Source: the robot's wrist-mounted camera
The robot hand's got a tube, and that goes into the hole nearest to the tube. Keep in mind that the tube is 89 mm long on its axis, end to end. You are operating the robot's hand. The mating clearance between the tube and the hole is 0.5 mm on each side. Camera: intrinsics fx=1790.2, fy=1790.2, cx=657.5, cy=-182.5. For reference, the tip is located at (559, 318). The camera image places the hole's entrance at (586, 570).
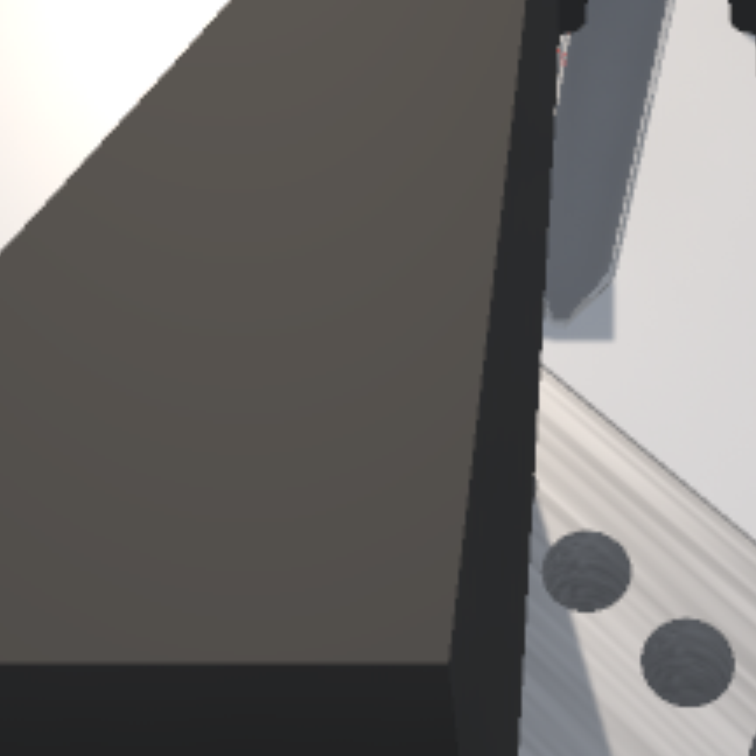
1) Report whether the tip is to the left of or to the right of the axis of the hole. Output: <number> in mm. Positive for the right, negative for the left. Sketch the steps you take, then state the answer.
Tip at (559, 318), hole at (586, 570)
Gap along the axis ≈ 39.5 mm
Pushed straight in, it lands at (551, 571)
Its miss has a component of 34.7 px to the left
Scale that way ≈ 9.51 px/mm
Offset = 34.7 / 9.51 = 3.6 mm
Answer: -3.6

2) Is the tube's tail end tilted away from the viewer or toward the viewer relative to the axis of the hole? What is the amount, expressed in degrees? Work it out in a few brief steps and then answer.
If it were straight, the tube would be seen about 40° from end-on
It's seen about 40° from end-on
Its tail end leans 40 - 40 = 0°
Answer: 0 deg

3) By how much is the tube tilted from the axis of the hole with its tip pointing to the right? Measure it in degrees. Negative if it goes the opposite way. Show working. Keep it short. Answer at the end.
Tip at (559, 318)
30 mm back along its center line: (605, 80)
If it were straight, that would be at (566, 77)
The difference has a component of 39.6 px to the right
At about 11.98 px/mm, that's 39.6 / 11.98 = 3.3 mm
Its tail end leans asin(3.3 / 30) = 6° that way, so its tip points to the left
Answer: -6

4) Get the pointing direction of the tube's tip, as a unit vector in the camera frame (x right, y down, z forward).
[-0.16, 0.82, 0.55]

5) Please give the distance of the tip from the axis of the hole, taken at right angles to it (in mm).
3.7

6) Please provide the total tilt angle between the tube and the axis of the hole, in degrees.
6
